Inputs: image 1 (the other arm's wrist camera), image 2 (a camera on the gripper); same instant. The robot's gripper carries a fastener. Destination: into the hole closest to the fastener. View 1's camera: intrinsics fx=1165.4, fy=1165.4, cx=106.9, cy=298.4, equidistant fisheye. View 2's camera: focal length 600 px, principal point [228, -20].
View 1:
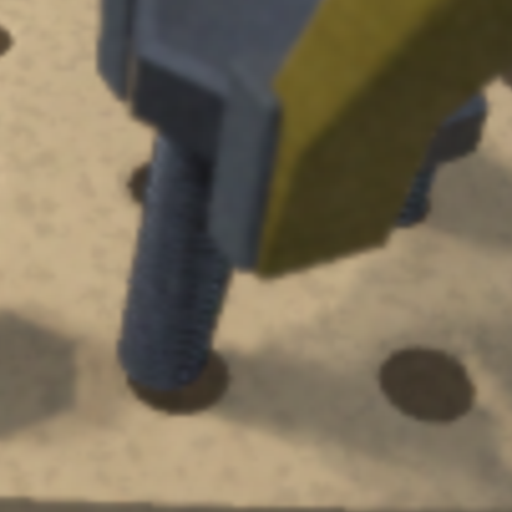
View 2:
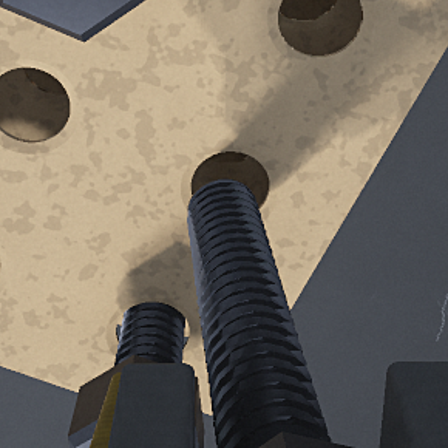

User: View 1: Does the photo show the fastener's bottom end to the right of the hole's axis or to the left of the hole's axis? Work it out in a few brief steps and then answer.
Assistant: Tip at [161, 353], hole at [178, 370]
Gap along the axis ≈ 2.5 mm
Pushed straight in, it lands at [160, 366]
Its miss has a component of 18.3 px left
Scale that way ≈ 7.76 px/mm
Offset = 18.3 / 7.76 = 2.4 mm
Answer: left

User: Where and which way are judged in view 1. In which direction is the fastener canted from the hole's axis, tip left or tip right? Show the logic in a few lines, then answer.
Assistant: Tip at [161, 353]
50 mm back along its center line: [231, 61]
If it were straight, that would be at [200, 21]
The difference has a component of 35.3 px right
At about 10.41 px/mm, that's 35.3 / 10.41 = 3.4 mm
Its rear end leans asin(3.4 / 50) = 4° that way, so its tip points left
Answer: left

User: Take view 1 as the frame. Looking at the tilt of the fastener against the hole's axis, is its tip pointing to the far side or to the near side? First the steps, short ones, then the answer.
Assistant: Tip at [161, 353]
50 mm back along its center line: [231, 61]
If it were straight, that would be at [200, 21]
The difference has a component of 32.0 px to the near side
At about 5.75 px/mm, that's 32.0 / 5.75 = 5.6 mm
Its rear end leans asin(5.6 / 50) = 6° that way, so its tip points to the far side
Answer: far side

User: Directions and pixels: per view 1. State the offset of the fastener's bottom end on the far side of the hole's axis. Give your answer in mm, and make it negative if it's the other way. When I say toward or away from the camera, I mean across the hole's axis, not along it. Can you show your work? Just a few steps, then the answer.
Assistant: View 1: tip at [161, 353], hole at [178, 370]
View 2: tip at [221, 207], hole at [230, 189]
Let g be the gap along the axis, d the offset away from view 1's camera, and s the offset to the right in view 1
s ≈ -2.4 mm
In view 1 it looks 1.8 mm out along the axis: 0.64 g + 0.77 d + 0.01 s = 1.8
In view 2 it looks 2.9 mm out along the axis: 0.56 g - 0.46 d - 0.69 s = 2.9
Solving: g = 2.5 mm, d = 0.3 mm
Answer: 0.3
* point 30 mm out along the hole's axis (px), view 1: [202, 196]
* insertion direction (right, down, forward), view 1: [-0.04, 0.68, 0.73]
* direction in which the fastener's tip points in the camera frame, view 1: [-0.10, 0.59, 0.80]
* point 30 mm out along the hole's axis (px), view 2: [235, 335]
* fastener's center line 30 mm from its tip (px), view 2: [255, 364]
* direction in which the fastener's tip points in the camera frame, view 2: [-0.15, -0.26, 0.96]
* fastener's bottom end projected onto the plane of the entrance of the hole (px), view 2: [221, 198]
